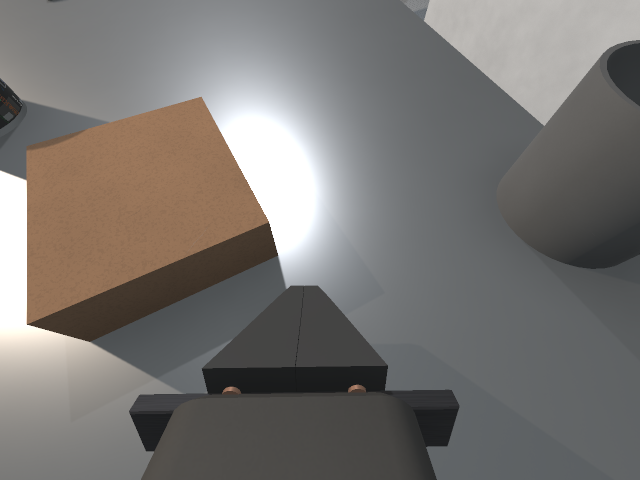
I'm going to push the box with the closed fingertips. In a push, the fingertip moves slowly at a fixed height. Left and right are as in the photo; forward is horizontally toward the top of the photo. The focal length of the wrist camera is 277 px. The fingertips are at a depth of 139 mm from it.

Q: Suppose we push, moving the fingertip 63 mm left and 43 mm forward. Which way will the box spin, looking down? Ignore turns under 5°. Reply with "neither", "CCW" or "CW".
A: neither

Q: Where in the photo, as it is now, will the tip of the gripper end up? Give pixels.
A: [198, 227]

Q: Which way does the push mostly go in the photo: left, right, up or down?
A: left

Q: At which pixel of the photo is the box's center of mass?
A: [153, 201]
